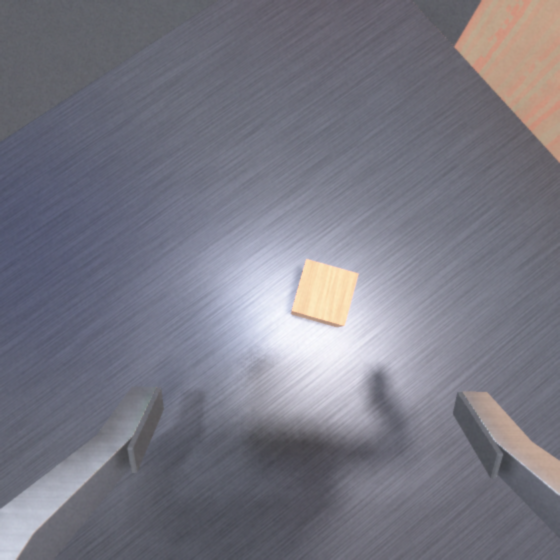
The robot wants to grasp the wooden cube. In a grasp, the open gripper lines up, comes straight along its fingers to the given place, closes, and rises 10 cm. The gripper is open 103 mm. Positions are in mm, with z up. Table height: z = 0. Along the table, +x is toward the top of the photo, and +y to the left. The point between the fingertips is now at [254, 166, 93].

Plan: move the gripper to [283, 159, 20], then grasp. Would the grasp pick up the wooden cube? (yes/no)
no

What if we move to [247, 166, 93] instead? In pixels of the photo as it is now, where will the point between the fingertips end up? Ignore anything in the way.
[308, 420]

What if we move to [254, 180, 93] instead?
[268, 400]
